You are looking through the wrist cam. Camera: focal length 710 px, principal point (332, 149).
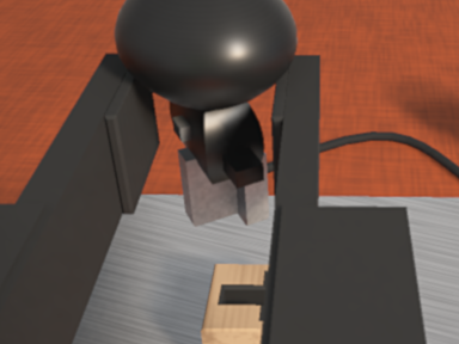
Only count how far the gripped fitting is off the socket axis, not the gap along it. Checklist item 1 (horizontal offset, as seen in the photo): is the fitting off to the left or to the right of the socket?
Left
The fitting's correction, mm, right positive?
5 mm
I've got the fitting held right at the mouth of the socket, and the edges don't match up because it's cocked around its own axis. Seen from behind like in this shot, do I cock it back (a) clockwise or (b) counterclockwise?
a
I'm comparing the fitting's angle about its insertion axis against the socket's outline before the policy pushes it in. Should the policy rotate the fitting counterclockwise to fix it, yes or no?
No.
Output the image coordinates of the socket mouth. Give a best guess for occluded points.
(255, 294)
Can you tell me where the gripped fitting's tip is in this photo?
(222, 210)
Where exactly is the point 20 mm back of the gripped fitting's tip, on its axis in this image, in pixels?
(214, 123)
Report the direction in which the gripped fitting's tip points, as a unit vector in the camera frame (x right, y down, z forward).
[-0.01, 0.84, 0.55]
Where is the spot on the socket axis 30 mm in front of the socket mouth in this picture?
(248, 179)
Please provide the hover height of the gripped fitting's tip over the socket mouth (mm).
23 mm
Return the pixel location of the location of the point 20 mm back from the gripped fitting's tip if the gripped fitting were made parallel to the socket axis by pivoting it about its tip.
(215, 122)
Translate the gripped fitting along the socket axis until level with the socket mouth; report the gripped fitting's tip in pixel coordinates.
(230, 297)
